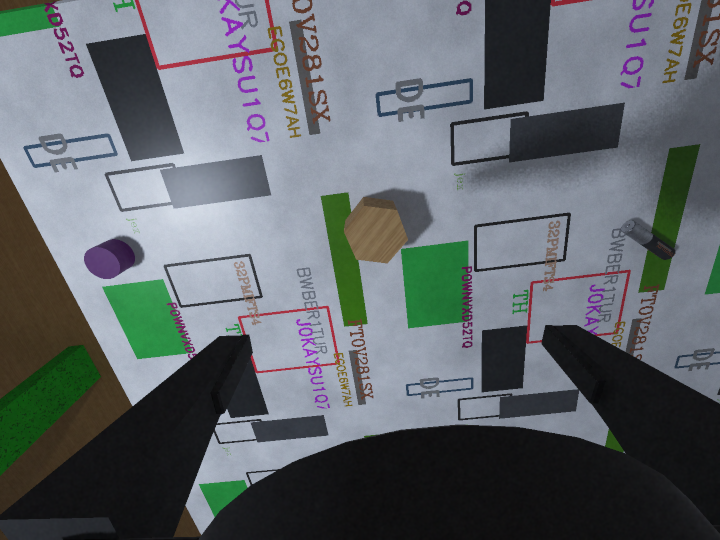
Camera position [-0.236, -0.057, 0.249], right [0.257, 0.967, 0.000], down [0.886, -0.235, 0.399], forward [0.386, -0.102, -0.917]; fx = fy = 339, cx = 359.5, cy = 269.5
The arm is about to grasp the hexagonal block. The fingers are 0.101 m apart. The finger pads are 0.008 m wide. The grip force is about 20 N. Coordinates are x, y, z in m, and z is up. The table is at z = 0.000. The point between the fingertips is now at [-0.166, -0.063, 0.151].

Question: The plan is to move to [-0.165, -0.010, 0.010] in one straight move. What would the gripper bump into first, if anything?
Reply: The hexagonal block

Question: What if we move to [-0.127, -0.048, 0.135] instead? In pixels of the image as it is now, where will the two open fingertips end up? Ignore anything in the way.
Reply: [328, 386] and [564, 379]

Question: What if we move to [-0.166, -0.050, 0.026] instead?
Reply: [323, 229] and [471, 224]

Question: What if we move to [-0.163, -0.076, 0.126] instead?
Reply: [242, 321] and [481, 313]

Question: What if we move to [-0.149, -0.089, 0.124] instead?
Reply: [228, 350] and [454, 343]
